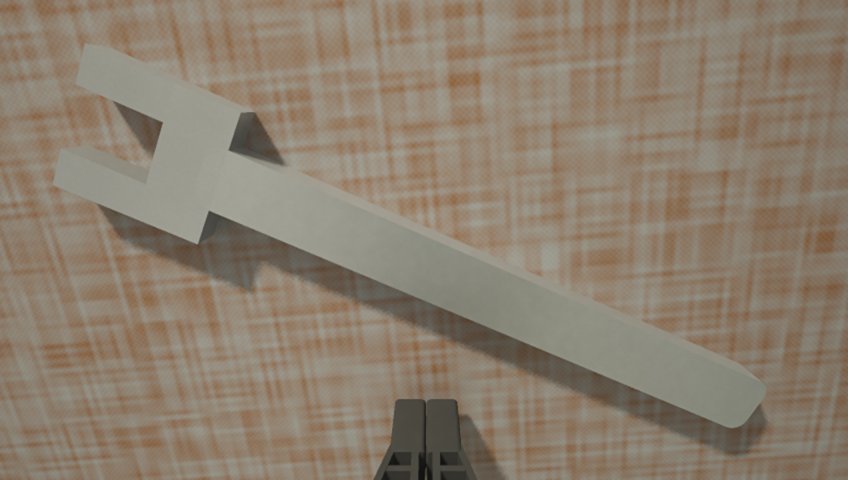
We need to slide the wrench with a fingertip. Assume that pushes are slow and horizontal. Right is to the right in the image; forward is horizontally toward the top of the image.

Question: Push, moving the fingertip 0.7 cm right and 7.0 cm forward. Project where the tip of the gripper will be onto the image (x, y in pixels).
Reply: (458, 164)

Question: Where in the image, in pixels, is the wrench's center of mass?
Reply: (408, 256)

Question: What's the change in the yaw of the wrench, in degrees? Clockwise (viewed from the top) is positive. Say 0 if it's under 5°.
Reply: -28

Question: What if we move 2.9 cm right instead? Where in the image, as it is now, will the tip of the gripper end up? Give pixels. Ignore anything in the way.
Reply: (531, 419)
